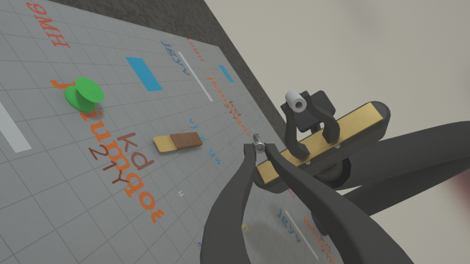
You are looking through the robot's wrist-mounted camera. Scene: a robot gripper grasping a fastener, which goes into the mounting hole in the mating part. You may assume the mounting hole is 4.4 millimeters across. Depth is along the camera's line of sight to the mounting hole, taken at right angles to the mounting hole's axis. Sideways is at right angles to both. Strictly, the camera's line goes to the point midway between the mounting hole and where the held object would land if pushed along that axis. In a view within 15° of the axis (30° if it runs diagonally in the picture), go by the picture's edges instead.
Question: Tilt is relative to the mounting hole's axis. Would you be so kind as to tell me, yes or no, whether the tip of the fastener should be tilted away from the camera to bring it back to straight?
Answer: No
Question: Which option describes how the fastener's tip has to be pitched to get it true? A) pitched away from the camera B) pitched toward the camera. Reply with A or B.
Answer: B
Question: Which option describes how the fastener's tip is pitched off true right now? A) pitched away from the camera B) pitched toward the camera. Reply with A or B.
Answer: A
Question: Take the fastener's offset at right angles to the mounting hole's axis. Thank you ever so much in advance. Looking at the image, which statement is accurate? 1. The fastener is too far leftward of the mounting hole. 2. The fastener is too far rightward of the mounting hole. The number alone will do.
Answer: 1
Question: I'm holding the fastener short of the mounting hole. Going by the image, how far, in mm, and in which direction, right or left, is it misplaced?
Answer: 31.7 mm, left
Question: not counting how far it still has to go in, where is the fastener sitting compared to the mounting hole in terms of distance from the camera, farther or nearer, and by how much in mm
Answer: farther, 7.2 mm
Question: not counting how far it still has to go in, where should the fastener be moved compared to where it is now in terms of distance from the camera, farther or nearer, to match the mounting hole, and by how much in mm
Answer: nearer, 7.2 mm
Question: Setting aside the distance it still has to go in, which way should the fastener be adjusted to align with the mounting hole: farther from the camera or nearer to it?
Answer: Nearer
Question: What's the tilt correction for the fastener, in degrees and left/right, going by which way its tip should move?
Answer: 4° right
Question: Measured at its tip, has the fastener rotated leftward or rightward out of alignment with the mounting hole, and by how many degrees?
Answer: Leftward, 4°
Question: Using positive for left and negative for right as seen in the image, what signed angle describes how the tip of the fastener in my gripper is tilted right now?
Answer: 4°
